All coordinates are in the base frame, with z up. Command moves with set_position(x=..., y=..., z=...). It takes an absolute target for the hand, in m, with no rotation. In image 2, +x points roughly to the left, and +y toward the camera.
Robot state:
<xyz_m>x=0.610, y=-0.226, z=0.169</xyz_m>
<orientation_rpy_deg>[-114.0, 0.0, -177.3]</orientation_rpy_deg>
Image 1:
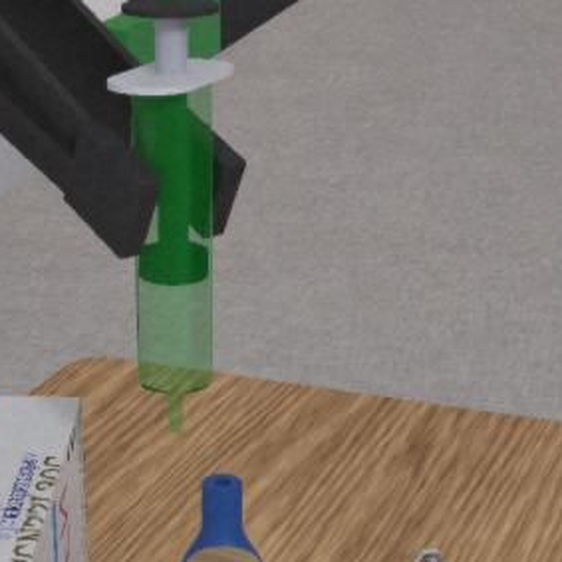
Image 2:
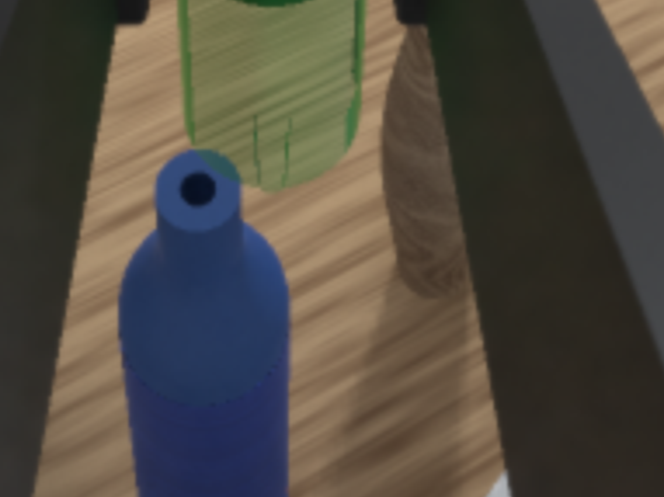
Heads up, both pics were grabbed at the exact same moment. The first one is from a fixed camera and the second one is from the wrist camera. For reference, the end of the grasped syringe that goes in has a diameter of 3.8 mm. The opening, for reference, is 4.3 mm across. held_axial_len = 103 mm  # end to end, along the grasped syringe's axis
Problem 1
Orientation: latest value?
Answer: [-114.0, 0.0, -177.3]

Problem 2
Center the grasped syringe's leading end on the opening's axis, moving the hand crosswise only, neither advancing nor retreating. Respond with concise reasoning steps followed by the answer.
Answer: Now at x=0.610, y=-0.226, z=0.169
Move by x=0.009, y=-0.007, z=0.000
x: 0.610 + 0.009 = 0.619
y: -0.226 - 0.007 = -0.233
z: 0.169 + 0.000 = 0.169
Answer: set_position(x=0.619, y=-0.233, z=0.169)
